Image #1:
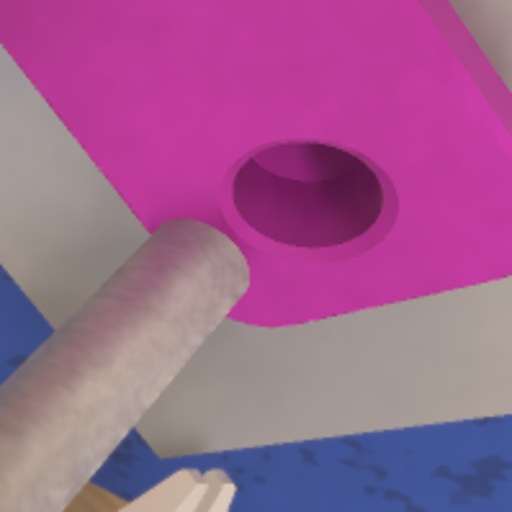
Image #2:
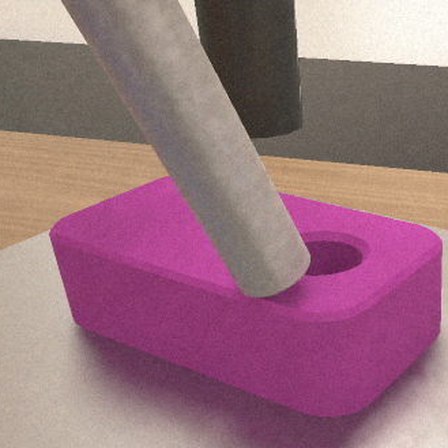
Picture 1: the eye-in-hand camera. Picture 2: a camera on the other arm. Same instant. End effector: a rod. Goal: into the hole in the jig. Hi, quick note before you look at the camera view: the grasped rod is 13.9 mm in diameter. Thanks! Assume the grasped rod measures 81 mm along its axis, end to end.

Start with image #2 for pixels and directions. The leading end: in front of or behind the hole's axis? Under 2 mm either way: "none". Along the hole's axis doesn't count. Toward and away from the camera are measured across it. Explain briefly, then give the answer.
Image #2: leading end at [276, 274], hole at [319, 252]
Image #1: leading end at [202, 257], hole at [304, 203]
Let g be the gap along the axis, d the offset away from image #2's camera, and s the offset to the right in image #2
s ≈ -8.2 mm
In image #2 it looks -3.5 mm out along the axis: 0.9 g + 0.43 d + 0.01 s = -3.5
In image #1 it looks 8.7 mm out along the axis: 0.58 g - 0.76 d + 0.28 s = 8.7
Solving: g = 2.3 mm, d = -12.7 mm
Final answer: in front

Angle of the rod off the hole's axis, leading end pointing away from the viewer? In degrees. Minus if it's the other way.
+7
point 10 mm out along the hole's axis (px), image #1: [302, 250]
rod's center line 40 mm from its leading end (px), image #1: [35, 440]
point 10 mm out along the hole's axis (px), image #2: [315, 204]
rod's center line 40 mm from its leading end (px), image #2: [158, 65]
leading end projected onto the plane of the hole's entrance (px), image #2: [278, 285]
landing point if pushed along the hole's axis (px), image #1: [204, 247]

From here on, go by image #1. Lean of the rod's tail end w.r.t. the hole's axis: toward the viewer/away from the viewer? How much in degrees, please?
away, 1 degree
